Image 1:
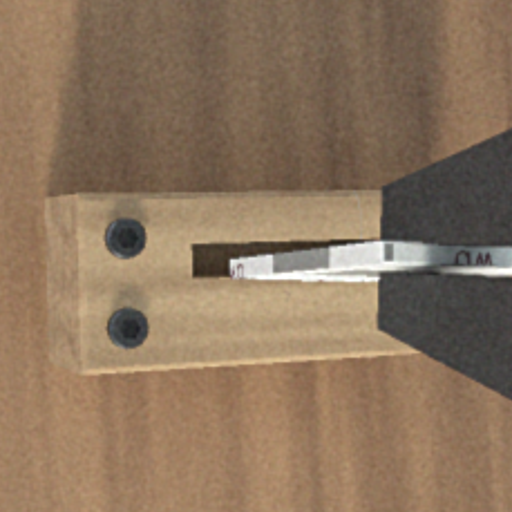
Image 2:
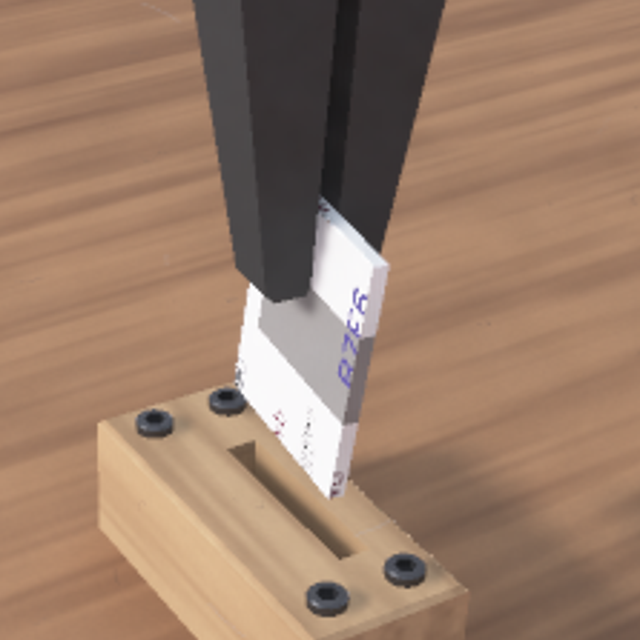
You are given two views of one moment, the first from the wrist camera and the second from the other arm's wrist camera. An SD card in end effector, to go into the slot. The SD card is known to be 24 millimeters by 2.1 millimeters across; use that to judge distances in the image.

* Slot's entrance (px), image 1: x=290, y=257
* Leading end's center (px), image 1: x=319, y=271
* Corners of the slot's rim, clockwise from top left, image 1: x=191, y=243, x=382, y=238, x=383, y=271, x=192, y=278
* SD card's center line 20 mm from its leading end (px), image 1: x=416, y=262
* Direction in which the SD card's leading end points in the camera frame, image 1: [-0.42, 0.04, 0.91]
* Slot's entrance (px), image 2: x=295, y=497
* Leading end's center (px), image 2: x=287, y=439
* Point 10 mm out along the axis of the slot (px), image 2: x=298, y=430
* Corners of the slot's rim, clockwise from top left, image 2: x=226, y=449, x=255, y=440, x=369, y=549, x=339, y=560
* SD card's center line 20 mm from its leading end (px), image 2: x=311, y=299
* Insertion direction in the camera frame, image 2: [-0.05, 0.86, 0.51]
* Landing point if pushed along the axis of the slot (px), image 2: x=284, y=500
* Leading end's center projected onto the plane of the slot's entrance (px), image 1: x=288, y=269
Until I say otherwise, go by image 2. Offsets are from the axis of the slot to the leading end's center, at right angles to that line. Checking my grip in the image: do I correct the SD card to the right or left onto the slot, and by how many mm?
Right, 1.4 mm
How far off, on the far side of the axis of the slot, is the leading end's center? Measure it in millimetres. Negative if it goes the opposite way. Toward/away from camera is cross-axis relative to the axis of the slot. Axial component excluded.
-0.6
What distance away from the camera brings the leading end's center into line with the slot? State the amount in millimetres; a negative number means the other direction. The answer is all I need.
+0.6
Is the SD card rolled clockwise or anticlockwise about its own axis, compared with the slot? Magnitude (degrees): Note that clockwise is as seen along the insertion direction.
3° clockwise
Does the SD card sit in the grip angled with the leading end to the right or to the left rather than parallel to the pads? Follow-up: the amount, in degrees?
4° left
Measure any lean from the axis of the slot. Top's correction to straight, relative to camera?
2° away from the camera.
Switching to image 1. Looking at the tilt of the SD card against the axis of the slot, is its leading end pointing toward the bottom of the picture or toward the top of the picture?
Down
